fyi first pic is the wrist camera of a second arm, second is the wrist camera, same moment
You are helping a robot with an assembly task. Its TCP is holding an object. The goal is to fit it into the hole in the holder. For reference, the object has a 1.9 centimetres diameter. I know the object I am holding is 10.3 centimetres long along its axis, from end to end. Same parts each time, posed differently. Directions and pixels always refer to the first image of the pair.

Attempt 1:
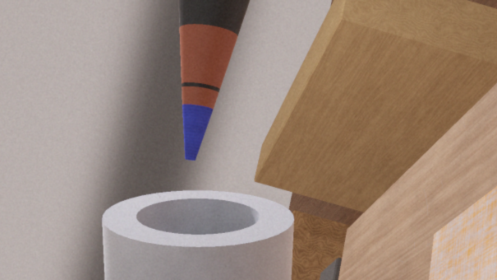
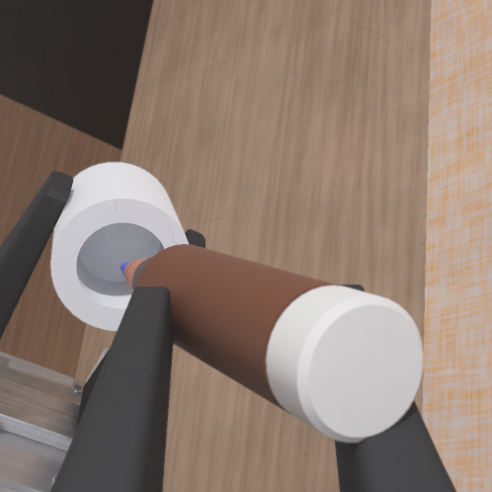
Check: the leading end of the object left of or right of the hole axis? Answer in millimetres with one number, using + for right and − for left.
-1.4

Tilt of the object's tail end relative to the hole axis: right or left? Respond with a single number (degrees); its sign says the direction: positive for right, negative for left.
8
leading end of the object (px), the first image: (190, 159)
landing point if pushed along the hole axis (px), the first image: (190, 210)

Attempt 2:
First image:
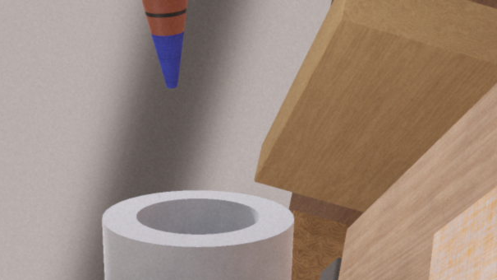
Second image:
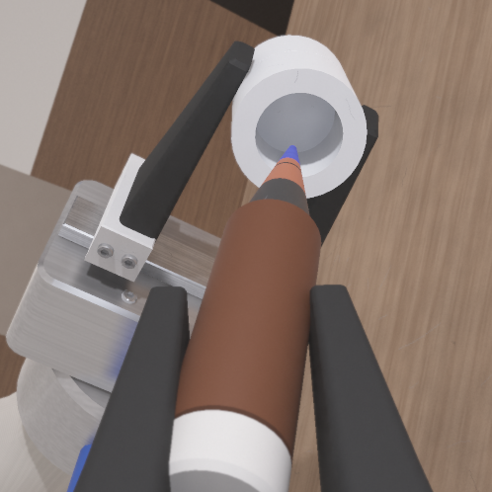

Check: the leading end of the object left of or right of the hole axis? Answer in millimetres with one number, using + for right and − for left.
-4.6

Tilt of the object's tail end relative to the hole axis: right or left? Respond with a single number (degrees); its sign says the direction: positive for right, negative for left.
-4
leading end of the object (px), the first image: (172, 86)
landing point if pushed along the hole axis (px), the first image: (173, 211)

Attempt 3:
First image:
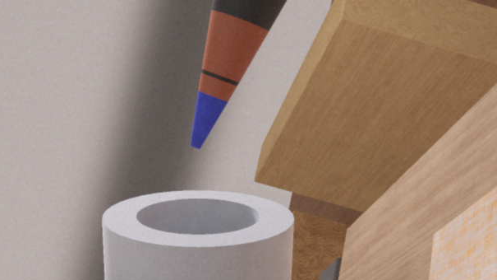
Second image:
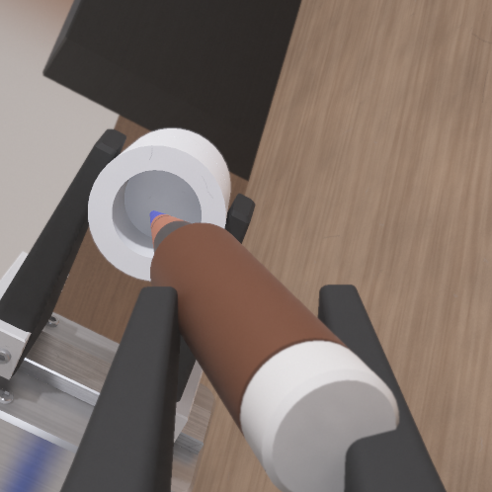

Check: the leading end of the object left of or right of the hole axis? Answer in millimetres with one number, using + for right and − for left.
-0.5

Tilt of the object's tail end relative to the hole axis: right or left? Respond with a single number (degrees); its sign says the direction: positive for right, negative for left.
20
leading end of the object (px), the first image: (195, 147)
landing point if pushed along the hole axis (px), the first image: (195, 210)

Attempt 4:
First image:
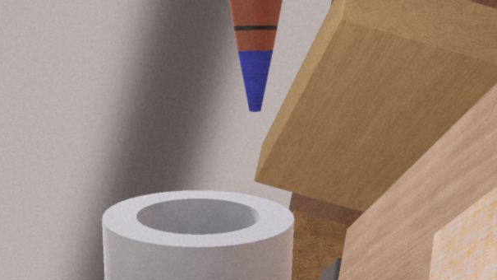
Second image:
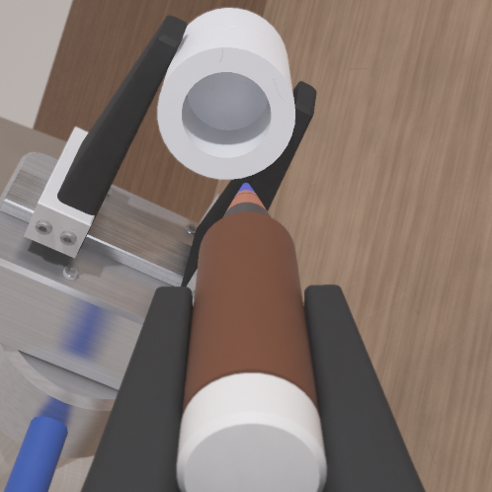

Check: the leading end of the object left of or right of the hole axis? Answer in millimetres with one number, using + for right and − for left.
9.6

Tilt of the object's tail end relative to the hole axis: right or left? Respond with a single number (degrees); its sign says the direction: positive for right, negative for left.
-1
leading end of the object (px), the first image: (255, 111)
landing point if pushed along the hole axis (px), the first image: (251, 226)

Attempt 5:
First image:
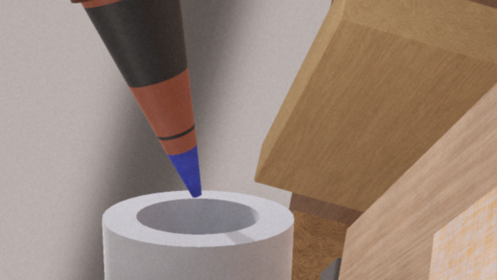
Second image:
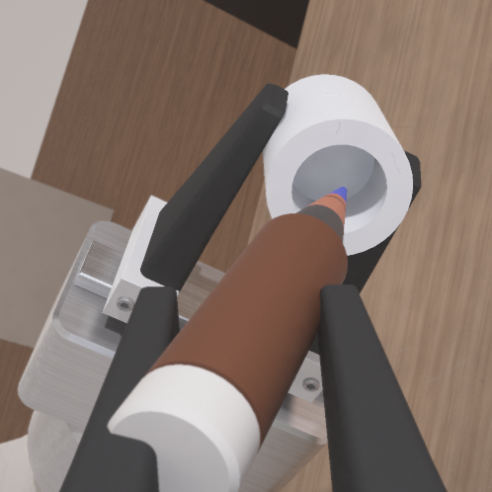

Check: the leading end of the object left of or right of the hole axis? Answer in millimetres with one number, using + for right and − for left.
-0.2

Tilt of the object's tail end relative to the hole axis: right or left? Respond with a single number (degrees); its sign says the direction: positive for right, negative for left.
-17
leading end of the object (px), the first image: (197, 195)
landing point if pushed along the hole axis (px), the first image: (197, 212)

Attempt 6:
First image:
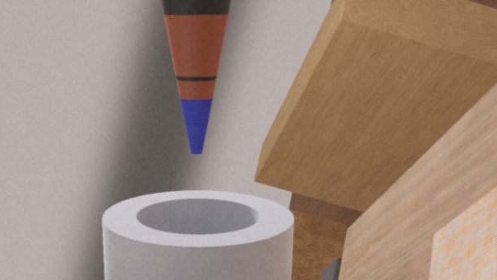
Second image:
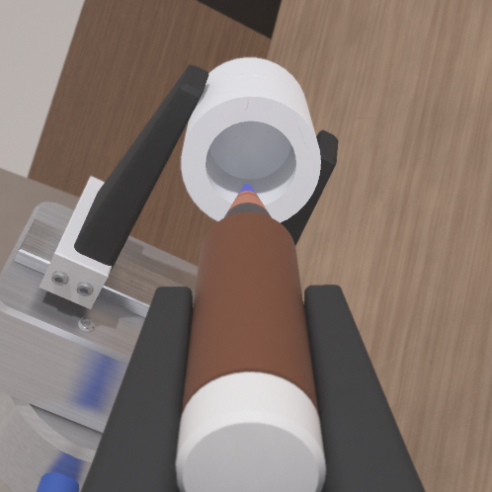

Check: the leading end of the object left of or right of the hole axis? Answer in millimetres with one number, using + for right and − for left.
-0.3

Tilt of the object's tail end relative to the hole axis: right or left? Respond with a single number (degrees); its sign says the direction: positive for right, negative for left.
0
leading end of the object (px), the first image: (196, 153)
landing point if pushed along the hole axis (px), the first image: (196, 217)
